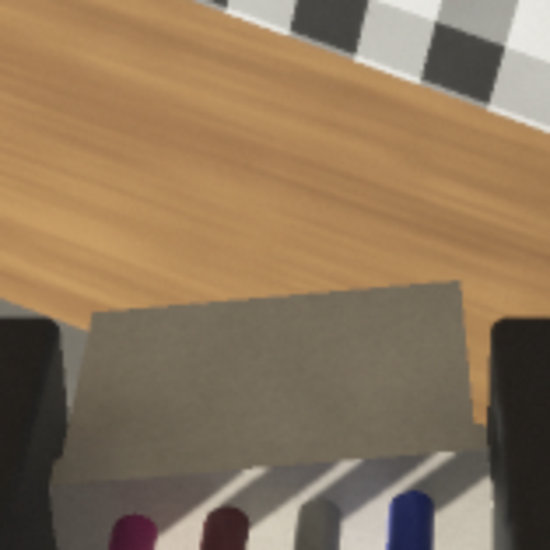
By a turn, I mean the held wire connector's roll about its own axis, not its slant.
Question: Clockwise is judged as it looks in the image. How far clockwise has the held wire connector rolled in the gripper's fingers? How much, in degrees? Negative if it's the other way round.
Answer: -5.5
